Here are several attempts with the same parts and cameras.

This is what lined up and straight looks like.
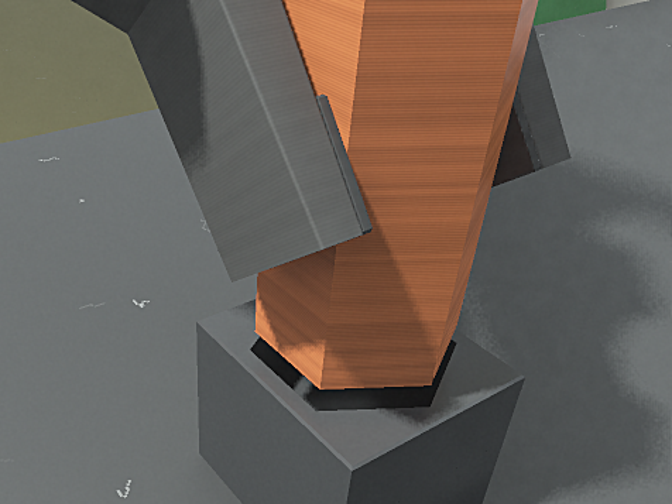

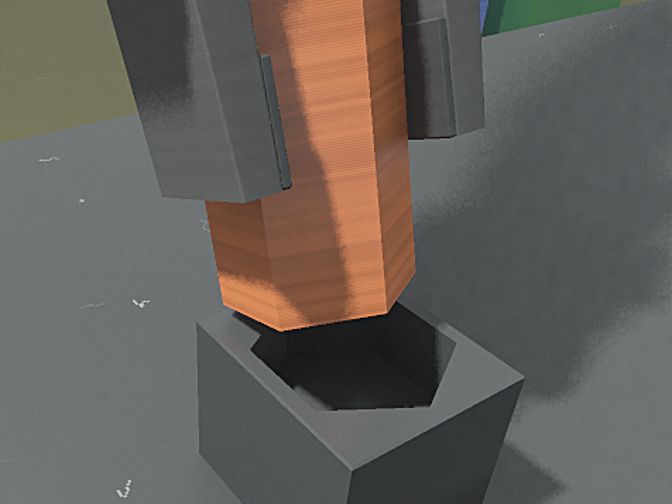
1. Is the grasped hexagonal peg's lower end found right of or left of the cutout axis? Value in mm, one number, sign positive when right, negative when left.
-6.7

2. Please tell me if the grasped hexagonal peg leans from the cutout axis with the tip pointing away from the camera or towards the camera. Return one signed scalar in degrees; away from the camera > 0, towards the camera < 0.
-11

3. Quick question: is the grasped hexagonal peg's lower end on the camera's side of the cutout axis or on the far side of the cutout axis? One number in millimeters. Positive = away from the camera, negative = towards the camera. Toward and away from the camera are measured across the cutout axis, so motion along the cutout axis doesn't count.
7.8

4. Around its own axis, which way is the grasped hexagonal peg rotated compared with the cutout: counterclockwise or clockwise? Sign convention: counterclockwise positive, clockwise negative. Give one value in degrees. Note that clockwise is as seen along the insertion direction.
0

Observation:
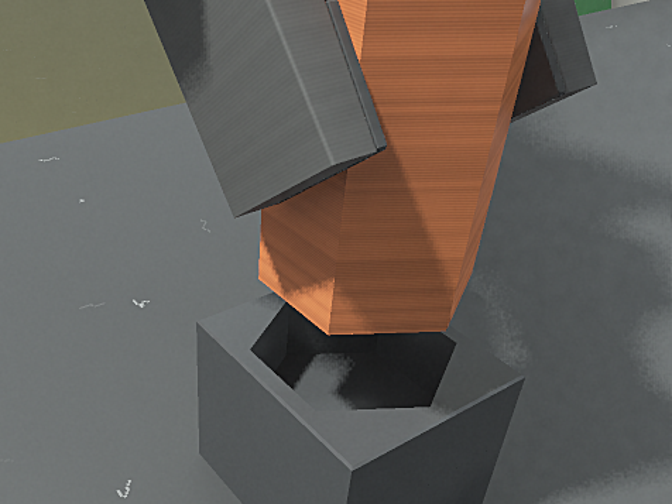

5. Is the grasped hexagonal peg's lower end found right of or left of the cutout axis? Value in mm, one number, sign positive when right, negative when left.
0.2

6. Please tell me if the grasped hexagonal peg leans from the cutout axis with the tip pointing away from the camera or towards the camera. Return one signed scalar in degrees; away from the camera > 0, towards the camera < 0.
0

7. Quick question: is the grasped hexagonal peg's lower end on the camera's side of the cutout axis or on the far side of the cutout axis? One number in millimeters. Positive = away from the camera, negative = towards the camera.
-0.2

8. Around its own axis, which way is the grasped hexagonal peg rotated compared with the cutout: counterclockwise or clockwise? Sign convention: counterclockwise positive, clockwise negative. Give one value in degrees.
0

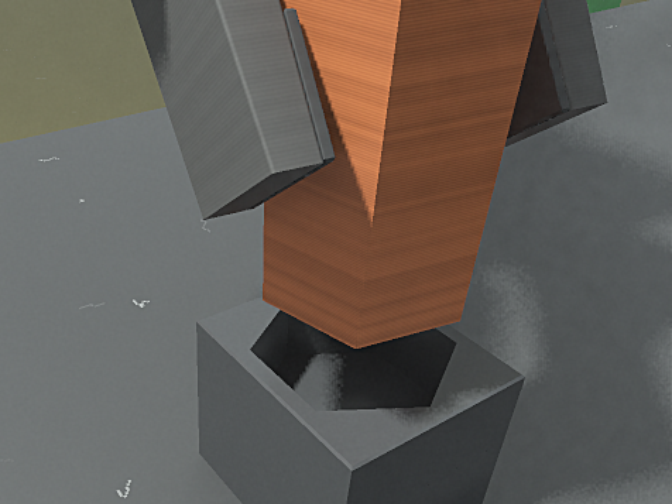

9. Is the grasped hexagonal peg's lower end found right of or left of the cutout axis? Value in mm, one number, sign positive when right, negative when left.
-0.2

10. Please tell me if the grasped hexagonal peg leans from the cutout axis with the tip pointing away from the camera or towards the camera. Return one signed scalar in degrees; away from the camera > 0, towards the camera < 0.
5

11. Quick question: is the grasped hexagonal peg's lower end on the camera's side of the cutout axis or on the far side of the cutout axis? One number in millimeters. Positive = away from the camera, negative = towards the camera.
0.2

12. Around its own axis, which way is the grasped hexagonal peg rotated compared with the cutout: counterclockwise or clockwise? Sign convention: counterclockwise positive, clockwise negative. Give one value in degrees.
16

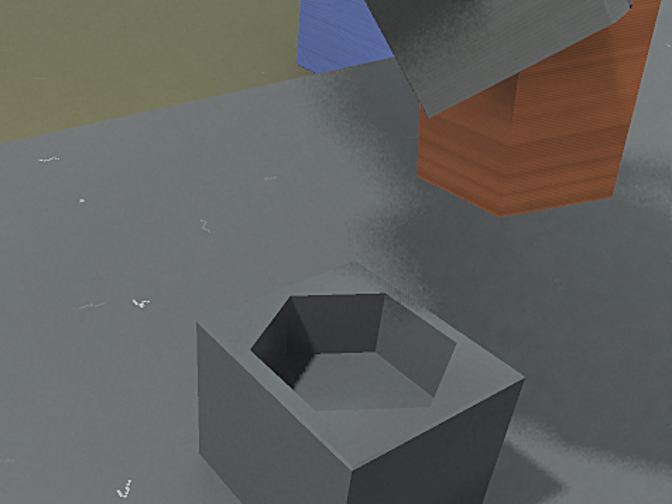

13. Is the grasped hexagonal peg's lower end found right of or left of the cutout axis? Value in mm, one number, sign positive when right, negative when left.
18.8

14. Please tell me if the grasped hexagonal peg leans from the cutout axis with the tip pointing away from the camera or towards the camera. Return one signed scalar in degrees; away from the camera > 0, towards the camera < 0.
8

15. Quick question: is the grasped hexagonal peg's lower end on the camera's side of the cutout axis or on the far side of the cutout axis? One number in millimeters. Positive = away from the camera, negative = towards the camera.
23.0

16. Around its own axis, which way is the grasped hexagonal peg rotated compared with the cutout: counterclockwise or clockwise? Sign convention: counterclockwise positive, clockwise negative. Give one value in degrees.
2

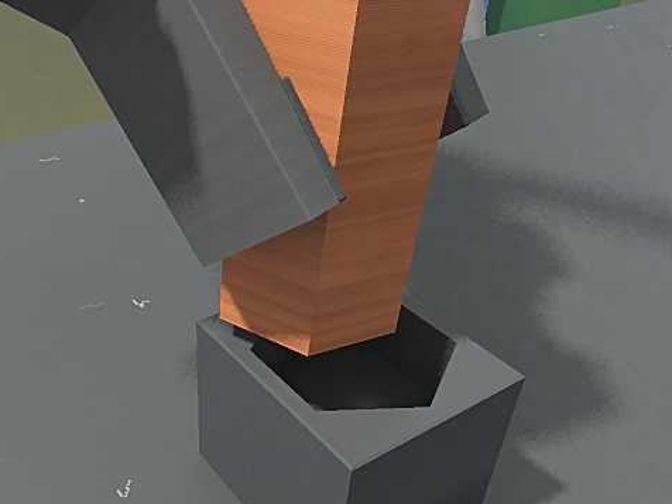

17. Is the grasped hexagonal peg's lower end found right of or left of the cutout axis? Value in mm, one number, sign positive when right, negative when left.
-8.6

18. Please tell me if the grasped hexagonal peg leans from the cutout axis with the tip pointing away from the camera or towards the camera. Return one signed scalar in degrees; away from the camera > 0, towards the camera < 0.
-2

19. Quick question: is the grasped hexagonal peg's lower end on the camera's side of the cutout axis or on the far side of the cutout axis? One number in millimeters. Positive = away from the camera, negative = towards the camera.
7.5

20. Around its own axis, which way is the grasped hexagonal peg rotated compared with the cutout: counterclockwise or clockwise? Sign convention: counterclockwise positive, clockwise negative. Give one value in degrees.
22

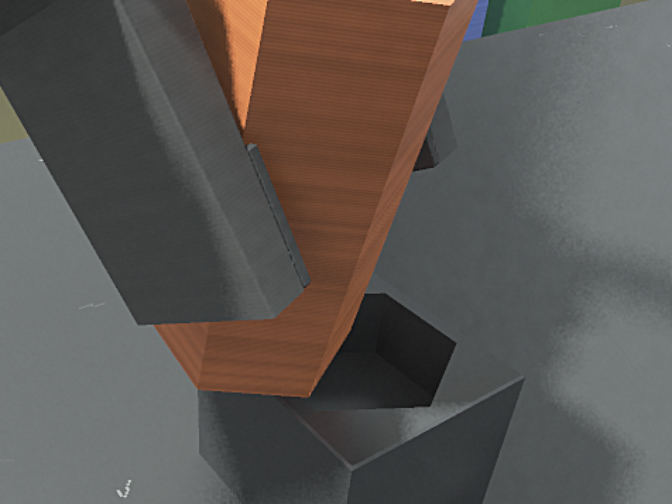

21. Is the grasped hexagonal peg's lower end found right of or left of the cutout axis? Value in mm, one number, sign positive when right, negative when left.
-16.6

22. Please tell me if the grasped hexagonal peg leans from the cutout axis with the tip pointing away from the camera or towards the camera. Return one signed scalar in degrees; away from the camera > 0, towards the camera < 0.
8

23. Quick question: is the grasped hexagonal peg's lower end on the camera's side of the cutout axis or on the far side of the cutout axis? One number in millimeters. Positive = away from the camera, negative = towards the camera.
-3.3

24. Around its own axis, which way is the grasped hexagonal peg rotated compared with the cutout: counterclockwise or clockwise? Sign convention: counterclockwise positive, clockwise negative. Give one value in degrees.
-2

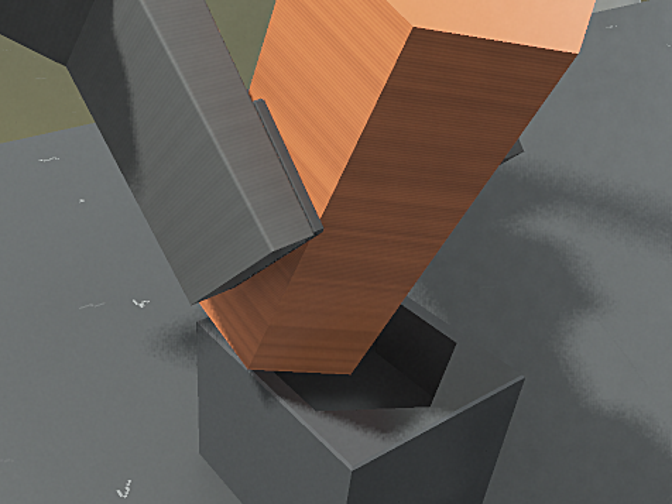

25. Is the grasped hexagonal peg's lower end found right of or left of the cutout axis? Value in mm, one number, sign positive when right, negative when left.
-11.1

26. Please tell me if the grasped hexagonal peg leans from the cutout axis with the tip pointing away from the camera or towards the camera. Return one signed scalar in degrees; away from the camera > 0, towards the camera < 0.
16

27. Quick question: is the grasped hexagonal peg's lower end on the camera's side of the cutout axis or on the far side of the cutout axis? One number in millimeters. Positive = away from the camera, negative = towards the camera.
1.7

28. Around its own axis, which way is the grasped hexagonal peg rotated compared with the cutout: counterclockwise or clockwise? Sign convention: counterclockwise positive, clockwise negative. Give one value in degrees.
3
